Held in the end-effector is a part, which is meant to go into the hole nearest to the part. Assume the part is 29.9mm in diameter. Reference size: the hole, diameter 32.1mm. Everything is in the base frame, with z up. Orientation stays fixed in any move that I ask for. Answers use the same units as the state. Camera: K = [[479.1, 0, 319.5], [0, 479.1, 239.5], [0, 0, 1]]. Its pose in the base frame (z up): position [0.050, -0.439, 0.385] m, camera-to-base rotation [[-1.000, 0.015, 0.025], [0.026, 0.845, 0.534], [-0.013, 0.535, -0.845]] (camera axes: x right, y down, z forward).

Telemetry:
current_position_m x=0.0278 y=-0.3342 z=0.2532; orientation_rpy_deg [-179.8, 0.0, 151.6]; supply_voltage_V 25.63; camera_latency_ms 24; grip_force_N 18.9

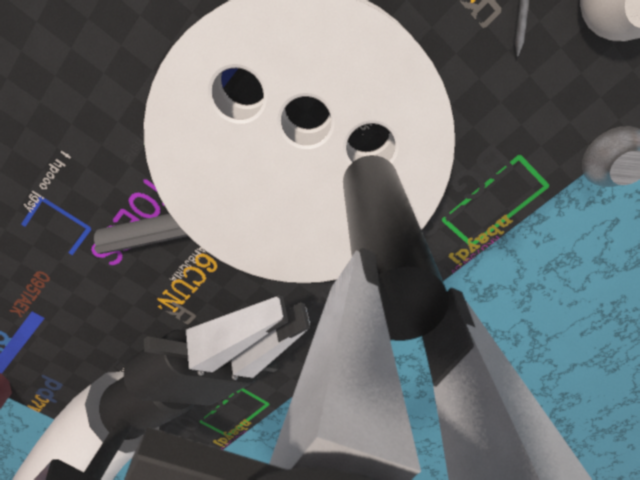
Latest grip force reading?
18.9 N
